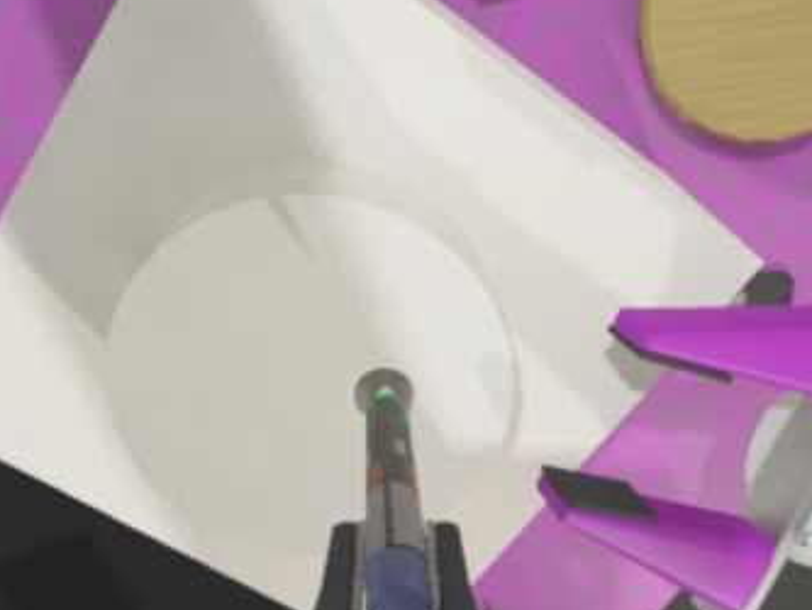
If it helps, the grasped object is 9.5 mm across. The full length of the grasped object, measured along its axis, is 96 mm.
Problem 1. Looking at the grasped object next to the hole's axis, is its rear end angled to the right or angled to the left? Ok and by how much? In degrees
Right, 2°
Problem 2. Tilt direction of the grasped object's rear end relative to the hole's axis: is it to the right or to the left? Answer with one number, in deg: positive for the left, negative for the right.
-2
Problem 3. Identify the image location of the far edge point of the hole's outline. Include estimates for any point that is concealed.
(382, 423)
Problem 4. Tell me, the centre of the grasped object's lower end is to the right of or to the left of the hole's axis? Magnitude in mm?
Right, 0.4 mm
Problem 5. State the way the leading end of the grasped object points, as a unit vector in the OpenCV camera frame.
[-0.06, -0.24, 0.97]
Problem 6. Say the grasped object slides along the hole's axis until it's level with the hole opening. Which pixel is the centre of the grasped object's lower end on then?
(385, 357)
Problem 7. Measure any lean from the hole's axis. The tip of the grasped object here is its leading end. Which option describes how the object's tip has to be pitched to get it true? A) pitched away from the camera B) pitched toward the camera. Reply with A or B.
B
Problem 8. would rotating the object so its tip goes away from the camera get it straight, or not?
no
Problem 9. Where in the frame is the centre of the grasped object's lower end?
(385, 385)
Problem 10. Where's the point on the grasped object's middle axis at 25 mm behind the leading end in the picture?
(387, 422)
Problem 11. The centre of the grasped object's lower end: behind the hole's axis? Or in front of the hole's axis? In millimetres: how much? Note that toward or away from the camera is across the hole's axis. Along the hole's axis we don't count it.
In front, 11.6 mm
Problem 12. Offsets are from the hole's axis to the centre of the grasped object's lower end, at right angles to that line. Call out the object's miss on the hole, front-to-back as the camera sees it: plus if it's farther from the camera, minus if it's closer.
-11.6 mm
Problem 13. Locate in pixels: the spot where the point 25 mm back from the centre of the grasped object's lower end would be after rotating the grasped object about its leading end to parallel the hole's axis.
(383, 440)
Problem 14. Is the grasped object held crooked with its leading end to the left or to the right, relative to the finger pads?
Left
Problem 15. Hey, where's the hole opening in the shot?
(383, 396)
